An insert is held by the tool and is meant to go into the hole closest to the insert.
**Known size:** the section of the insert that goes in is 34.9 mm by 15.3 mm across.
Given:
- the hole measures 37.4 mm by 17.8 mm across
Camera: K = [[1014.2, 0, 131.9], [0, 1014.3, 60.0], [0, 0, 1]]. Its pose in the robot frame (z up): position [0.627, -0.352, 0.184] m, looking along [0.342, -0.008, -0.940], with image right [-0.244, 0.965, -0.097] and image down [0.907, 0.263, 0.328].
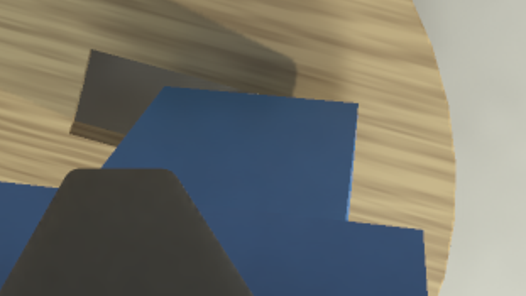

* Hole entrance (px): (175, 118)
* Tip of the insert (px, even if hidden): (258, 132)
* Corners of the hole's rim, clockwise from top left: (90, 48), (286, 102), (258, 185), (68, 133)
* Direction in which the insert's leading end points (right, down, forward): [0.24, -0.25, 0.94]
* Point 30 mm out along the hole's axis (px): (165, 190)
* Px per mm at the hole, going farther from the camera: 4.9
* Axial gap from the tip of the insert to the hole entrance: 3.9 mm
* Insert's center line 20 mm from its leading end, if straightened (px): (260, 180)
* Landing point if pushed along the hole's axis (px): (257, 124)
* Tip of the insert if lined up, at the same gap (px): (174, 126)

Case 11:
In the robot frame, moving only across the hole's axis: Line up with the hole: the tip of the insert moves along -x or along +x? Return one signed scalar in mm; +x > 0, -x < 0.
3.2

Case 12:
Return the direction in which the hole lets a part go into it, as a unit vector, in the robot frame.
[0.00, 0.00, -1.00]

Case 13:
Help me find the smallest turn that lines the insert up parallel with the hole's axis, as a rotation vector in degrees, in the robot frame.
[-9, 2, 0]

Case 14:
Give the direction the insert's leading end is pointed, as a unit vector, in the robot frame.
[0.04, 0.16, -0.99]

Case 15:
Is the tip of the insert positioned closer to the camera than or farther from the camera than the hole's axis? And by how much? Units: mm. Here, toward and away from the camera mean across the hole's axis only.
0.3 mm farther

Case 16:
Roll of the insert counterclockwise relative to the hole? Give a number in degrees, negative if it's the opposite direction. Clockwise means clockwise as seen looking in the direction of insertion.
14

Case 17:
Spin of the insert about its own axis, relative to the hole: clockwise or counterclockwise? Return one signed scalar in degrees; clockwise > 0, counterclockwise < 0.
-14

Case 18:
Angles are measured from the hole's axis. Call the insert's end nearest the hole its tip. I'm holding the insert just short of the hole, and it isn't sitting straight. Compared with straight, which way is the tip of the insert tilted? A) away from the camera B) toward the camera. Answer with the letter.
A

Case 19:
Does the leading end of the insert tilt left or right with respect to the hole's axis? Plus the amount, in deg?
8° right

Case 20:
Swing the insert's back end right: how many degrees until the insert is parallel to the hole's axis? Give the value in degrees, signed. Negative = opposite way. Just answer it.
8

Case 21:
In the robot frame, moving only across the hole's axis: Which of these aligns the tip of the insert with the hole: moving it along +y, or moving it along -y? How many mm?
15.0 mm -y
